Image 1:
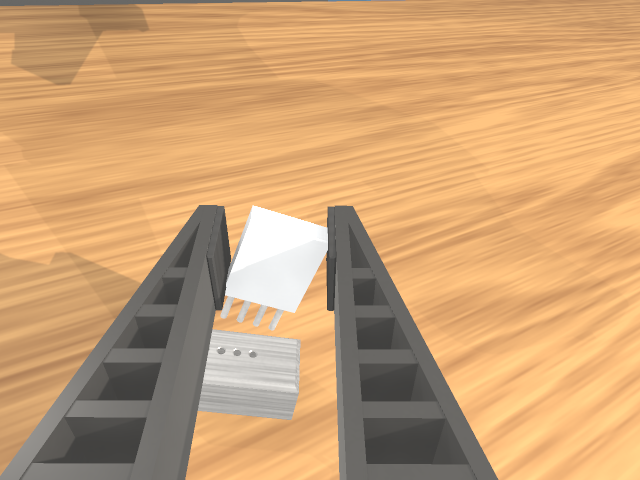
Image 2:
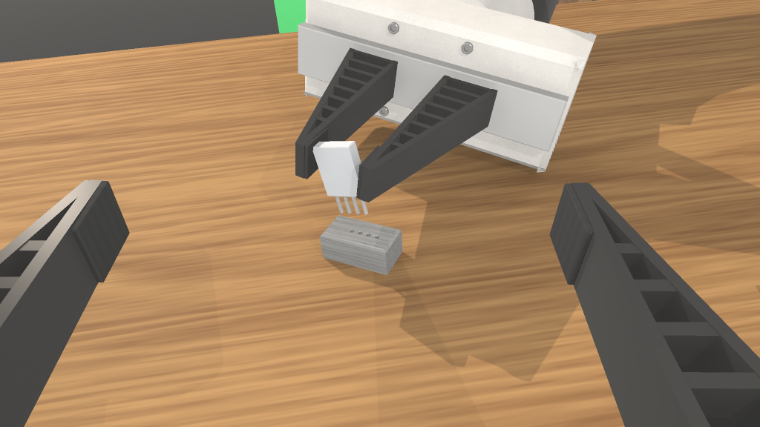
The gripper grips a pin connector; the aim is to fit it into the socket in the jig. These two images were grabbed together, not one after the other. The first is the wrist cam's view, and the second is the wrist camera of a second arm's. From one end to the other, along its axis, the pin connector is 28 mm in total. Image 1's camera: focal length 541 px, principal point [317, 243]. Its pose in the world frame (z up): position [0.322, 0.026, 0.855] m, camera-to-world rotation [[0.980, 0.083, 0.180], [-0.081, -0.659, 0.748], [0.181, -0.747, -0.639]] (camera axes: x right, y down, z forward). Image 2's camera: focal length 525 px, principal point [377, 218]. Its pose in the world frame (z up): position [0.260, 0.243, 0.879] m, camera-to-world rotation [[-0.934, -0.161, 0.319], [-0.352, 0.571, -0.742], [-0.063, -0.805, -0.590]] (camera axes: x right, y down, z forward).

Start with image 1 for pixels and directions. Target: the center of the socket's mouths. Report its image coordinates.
[229, 351]

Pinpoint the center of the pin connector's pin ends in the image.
[247, 322]

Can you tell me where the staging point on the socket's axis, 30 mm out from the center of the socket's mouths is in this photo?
[241, 250]

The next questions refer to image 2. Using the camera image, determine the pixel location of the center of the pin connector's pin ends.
[354, 212]

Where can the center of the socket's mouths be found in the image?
[364, 233]

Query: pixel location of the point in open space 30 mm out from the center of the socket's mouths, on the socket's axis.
[357, 164]

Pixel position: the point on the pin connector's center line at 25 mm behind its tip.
[335, 152]

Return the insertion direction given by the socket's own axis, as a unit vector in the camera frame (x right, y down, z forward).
[0.06, 0.81, 0.59]

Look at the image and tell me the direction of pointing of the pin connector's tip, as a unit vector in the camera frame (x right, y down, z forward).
[0.23, 0.83, 0.51]

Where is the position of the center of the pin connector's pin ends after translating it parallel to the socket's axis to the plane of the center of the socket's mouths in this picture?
[356, 233]

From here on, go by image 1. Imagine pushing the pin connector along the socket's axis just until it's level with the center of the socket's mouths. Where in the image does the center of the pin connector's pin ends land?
[243, 350]

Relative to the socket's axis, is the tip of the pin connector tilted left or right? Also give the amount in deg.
Left, 11°

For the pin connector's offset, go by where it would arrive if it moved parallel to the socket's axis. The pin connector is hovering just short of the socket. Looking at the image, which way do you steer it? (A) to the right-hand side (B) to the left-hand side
B

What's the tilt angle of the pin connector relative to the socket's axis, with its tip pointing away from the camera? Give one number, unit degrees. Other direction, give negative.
0

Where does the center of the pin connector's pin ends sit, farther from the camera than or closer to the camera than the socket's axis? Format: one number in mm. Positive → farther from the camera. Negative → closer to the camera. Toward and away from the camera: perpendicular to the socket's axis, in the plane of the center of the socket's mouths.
1

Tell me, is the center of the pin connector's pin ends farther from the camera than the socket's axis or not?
Yes
